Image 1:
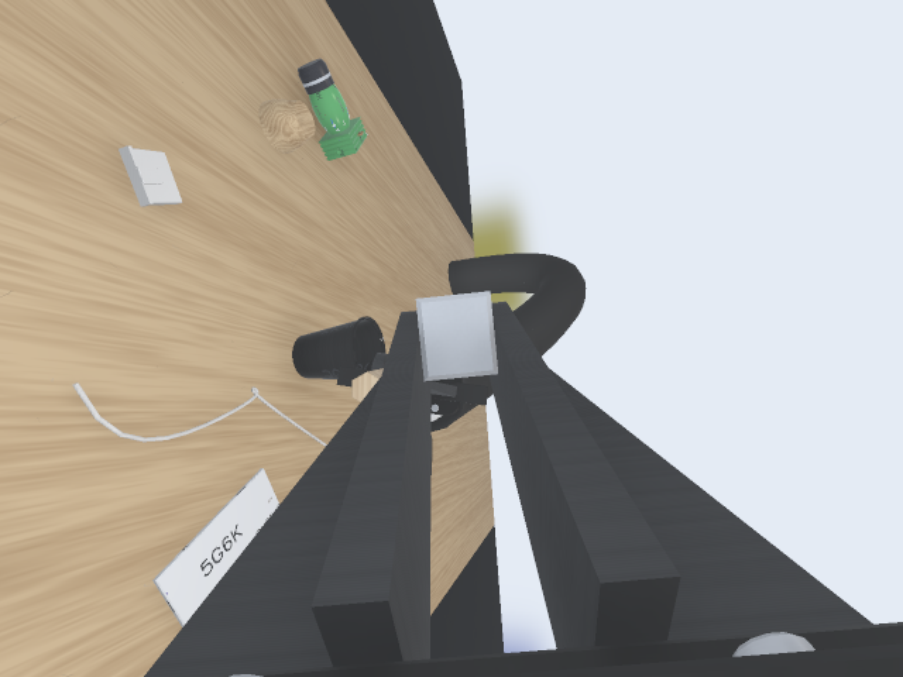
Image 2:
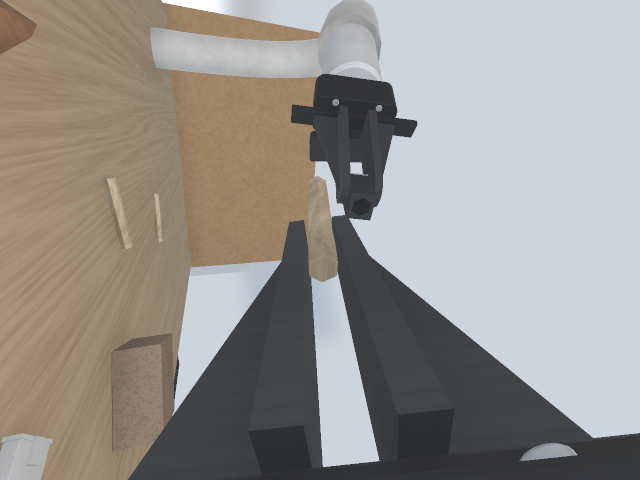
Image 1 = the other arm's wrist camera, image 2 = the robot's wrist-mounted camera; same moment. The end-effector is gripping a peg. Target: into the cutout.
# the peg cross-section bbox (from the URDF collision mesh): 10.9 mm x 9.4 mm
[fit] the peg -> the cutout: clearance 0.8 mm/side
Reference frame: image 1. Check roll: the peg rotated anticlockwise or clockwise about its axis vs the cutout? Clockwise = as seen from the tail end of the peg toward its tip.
Anticlockwise

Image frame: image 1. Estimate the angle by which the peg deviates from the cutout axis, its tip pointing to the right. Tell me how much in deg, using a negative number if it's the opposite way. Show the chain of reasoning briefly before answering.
Tip at (366, 388)
10 mm back along its center line: (372, 386)
If it were straight, that would be at (372, 384)
The difference has a component of 0.1 px to the left
At about 2.9 px/mm, that's 0.1 / 2.9 = 0.0 mm
Its tail end leans asin(0.0 / 10) = 0° that way
=> 0

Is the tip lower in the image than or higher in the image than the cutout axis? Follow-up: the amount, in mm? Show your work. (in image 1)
Tip at (366, 388), cutout at (455, 333)
Gap along the axis ≈ 7.5 mm
Pushed straight in, it lands at (361, 393)
Its miss has a component of 60.3 px toward the bottom of the picture
Scale that way ≈ 3.36 px/mm
Offset = 60.3 / 3.36 = 17.9 mm
=> Lower, 17.9 mm

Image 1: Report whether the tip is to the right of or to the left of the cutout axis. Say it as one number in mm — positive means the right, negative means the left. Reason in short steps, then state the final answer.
Tip at (366, 388), cutout at (455, 333)
Gap along the axis ≈ 7.5 mm
Pushed straight in, it lands at (361, 393)
Its miss has a component of 93.9 px to the left
Scale that way ≈ 3.36 px/mm
Offset = 93.9 / 3.36 = 27.9 mm
=> -27.9

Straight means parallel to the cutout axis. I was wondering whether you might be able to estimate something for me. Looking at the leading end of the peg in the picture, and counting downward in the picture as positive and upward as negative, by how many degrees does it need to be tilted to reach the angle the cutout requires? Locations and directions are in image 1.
+4°

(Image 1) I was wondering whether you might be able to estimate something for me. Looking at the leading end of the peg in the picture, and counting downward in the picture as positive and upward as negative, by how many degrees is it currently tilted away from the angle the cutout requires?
-4°
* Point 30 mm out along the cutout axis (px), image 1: (454, 331)
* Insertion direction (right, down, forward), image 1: [-0.02, 0.03, -1.00]
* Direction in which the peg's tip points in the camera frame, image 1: [-0.02, -0.04, -1.00]
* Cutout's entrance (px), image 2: (361, 207)
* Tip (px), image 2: (317, 185)
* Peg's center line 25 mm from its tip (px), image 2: (318, 203)
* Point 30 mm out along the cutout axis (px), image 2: (369, 234)
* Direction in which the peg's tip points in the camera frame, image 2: [-0.01, -0.52, 0.86]
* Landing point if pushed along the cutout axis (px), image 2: (316, 179)
